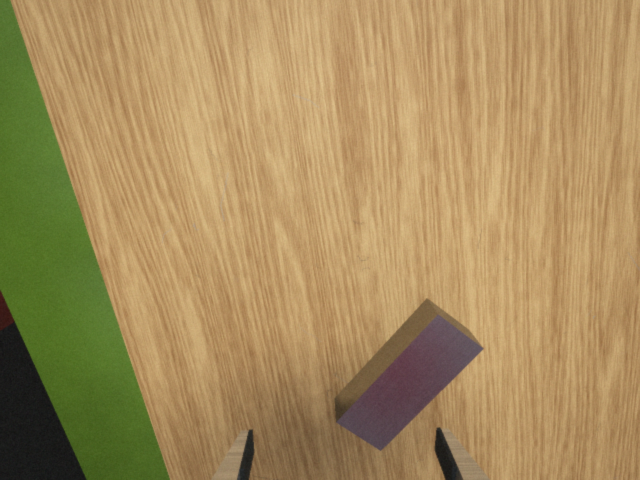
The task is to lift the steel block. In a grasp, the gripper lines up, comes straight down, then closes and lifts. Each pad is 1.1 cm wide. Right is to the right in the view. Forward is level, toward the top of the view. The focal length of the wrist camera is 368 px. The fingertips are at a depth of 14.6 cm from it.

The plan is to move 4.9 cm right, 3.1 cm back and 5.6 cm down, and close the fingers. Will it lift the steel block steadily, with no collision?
No.

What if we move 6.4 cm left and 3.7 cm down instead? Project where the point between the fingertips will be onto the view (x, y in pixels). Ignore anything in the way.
(209, 380)

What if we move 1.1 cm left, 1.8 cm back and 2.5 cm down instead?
(317, 427)

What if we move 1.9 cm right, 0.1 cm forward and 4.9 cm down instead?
(373, 363)

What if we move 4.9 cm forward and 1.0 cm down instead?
(345, 316)

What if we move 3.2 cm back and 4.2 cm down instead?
(337, 426)

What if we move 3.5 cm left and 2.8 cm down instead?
(266, 393)
